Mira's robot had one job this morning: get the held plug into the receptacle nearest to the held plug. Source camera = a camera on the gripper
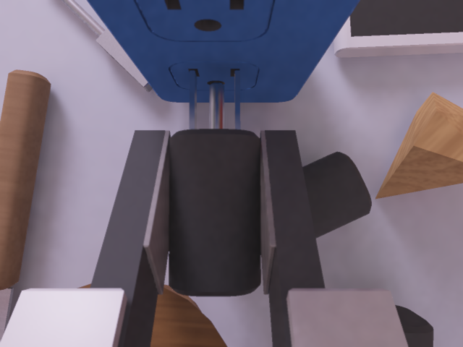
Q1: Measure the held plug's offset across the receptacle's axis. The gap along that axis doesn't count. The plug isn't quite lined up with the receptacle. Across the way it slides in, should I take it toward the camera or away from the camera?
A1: away
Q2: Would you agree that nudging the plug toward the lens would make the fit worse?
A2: Yes
